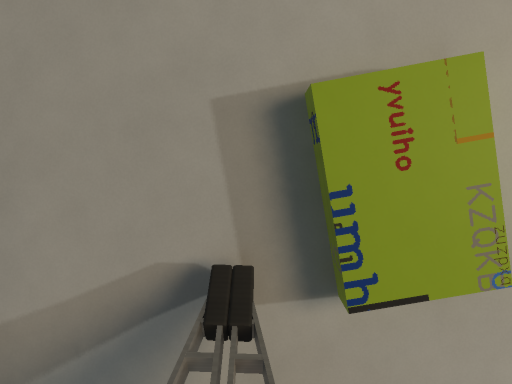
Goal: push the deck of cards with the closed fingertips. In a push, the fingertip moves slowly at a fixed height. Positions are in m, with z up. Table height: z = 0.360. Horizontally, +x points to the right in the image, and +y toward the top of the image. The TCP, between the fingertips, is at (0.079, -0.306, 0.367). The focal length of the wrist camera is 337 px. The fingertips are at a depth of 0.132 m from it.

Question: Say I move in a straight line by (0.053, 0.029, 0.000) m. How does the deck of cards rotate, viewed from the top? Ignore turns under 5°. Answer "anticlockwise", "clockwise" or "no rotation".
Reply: no rotation
